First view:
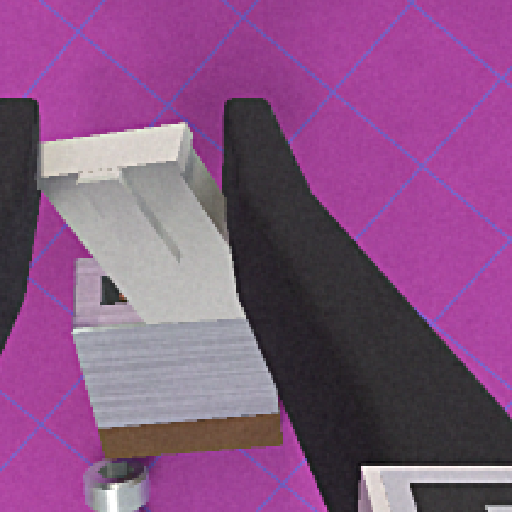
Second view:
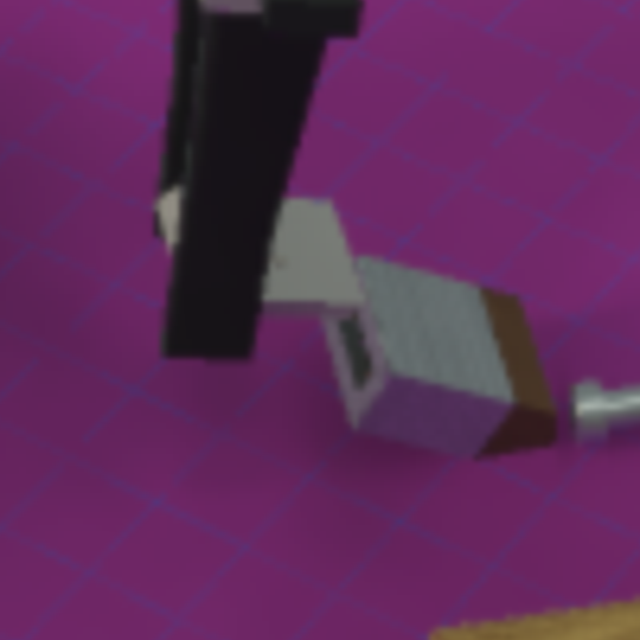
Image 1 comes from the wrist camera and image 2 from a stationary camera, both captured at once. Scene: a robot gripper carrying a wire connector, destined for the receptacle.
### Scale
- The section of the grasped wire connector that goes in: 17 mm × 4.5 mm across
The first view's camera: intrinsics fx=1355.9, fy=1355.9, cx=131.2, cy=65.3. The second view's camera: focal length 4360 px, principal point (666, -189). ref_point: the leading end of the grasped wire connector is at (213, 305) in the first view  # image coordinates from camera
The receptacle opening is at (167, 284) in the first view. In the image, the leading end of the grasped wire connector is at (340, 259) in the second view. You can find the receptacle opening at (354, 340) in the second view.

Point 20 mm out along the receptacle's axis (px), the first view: (146, 175)
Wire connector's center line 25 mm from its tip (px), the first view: (123, 179)
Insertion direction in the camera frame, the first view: [0.14, 0.75, 0.65]
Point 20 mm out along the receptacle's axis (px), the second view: (235, 310)
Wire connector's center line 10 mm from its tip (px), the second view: (289, 257)
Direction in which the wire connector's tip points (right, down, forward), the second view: [0.68, 0.11, 0.72]
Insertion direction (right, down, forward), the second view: [0.82, 0.28, 0.50]
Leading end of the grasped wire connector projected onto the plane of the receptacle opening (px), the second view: (375, 269)
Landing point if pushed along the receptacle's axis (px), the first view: (218, 336)
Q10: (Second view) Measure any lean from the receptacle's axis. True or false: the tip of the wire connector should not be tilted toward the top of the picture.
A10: True
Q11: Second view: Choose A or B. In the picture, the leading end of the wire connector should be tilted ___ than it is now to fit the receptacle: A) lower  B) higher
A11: A
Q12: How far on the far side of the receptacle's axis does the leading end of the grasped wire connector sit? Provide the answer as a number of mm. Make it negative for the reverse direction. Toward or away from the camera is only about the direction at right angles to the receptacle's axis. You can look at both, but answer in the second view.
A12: -1
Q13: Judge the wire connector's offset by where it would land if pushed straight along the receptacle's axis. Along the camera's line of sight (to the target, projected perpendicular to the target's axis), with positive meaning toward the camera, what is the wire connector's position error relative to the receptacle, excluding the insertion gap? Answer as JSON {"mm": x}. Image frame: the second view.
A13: {"mm": 1}
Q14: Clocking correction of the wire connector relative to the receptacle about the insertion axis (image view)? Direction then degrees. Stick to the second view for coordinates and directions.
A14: CCW 14 deg
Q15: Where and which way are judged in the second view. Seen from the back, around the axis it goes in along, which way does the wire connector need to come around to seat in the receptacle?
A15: Counterclockwise
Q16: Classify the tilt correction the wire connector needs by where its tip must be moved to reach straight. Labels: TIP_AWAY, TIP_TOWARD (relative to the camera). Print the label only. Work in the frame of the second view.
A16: TIP_TOWARD
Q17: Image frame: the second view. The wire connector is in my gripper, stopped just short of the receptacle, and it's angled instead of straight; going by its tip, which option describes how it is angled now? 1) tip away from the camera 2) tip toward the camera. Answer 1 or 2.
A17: 1
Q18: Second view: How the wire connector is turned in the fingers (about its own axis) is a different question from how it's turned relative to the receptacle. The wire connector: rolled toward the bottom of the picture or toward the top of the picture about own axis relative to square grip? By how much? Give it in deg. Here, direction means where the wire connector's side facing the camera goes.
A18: Down, 14 deg
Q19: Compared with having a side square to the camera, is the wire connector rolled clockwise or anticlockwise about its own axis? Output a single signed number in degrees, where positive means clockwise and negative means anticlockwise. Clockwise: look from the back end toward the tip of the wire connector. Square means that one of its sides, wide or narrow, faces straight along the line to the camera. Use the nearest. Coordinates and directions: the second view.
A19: -31
